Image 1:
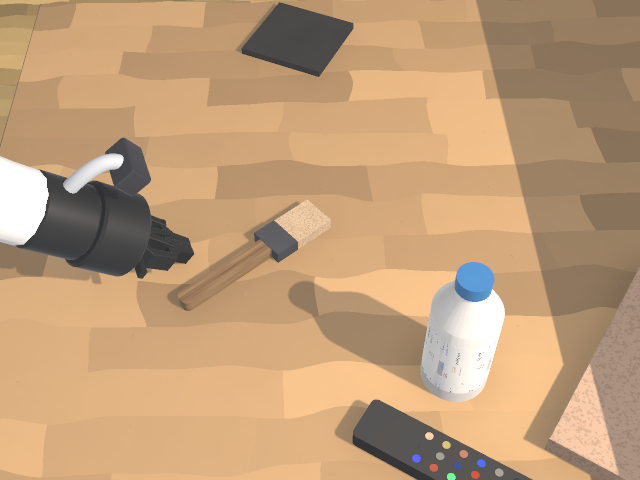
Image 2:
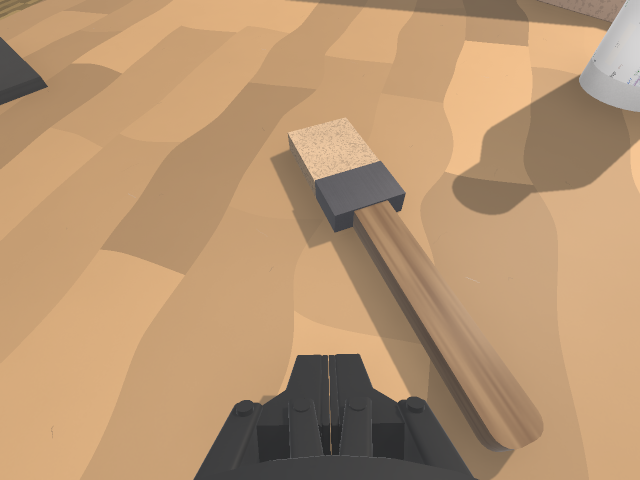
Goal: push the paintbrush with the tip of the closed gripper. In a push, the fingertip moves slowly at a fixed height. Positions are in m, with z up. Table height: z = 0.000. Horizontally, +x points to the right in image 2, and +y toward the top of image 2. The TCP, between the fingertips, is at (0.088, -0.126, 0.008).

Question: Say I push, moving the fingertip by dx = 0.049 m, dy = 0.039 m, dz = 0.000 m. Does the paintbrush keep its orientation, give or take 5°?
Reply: No.

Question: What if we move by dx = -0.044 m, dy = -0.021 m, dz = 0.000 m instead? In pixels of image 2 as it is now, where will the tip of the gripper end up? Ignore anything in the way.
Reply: (191, 443)

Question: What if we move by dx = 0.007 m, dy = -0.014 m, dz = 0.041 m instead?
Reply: (357, 391)
